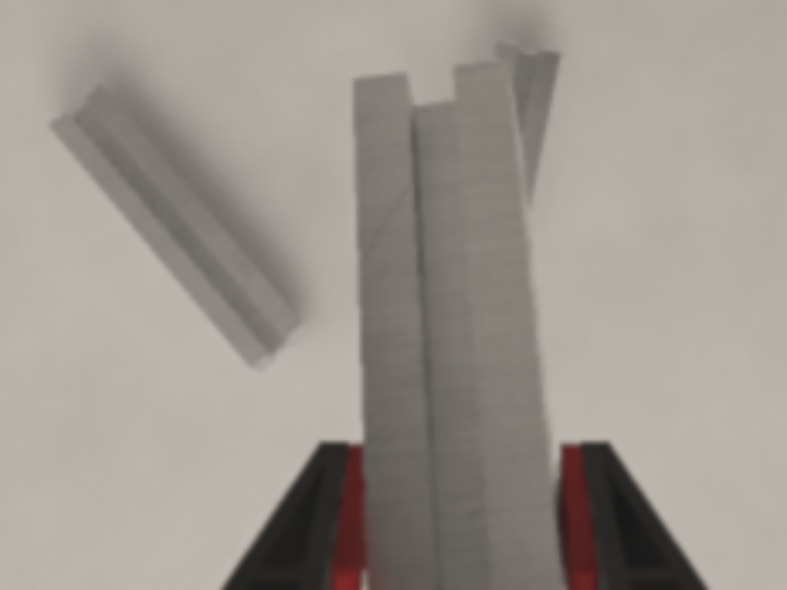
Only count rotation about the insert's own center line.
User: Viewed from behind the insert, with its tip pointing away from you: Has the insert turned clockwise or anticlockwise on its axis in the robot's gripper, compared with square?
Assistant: Anticlockwise

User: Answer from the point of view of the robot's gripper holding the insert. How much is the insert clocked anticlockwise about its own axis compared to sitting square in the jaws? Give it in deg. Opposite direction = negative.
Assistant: 7
